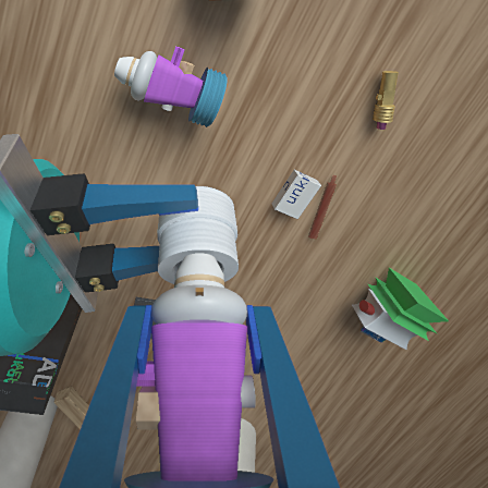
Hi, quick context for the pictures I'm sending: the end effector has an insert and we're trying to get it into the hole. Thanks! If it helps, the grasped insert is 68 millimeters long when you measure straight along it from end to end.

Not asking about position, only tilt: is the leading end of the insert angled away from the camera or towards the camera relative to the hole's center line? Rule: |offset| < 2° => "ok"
towards
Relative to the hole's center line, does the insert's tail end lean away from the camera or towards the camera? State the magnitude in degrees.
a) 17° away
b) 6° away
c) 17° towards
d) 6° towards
b
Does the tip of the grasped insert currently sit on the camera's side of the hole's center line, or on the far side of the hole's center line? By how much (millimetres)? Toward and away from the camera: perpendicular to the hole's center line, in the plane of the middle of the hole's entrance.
10.8 mm to the camera's side
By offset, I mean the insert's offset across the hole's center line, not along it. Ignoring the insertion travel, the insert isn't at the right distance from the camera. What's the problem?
It's too close to the camera.
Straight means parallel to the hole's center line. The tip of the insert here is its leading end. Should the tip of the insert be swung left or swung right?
It should be swung left.
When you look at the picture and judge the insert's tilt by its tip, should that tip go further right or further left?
The tip should go further left.
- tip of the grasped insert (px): (199, 259)
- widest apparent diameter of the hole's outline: 48 px
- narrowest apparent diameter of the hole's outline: 22 px
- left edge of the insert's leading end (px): (183, 259)
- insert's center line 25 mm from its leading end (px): (199, 337)
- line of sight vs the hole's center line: 66°
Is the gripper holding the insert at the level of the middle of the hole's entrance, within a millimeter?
yes
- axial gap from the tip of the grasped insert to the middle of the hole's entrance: 0.8 mm
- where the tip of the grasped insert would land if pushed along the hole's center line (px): (199, 257)
